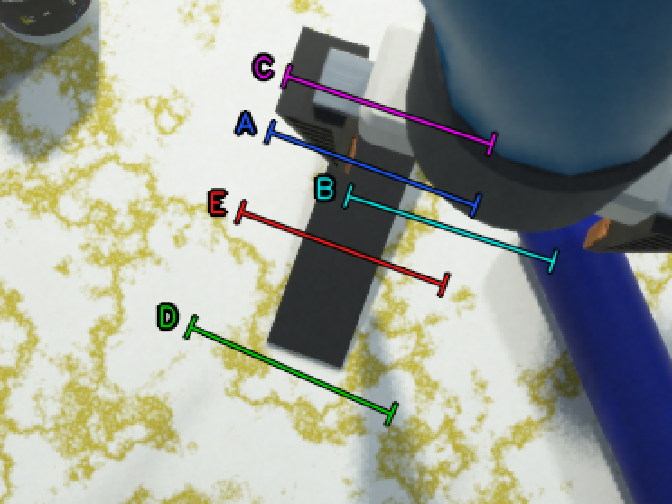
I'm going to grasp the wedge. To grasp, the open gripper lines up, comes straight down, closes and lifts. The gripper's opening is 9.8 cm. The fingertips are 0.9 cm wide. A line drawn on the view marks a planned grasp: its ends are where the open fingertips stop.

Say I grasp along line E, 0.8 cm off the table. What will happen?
It's held firmly, and lifts cleanly.
